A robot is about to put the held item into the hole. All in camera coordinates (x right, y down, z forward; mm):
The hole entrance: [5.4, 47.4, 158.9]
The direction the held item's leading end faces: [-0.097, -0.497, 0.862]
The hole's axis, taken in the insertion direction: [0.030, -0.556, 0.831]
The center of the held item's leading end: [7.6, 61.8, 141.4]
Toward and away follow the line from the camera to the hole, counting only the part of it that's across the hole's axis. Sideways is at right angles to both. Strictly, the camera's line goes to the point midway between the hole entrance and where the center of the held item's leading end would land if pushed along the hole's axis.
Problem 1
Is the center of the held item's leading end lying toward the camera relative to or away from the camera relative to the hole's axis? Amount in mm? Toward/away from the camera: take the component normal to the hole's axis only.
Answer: away, 2.3 mm
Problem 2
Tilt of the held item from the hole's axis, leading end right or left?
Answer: left
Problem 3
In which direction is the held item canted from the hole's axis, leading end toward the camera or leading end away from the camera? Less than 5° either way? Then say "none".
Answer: none
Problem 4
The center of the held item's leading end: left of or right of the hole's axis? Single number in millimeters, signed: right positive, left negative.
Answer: 2.8
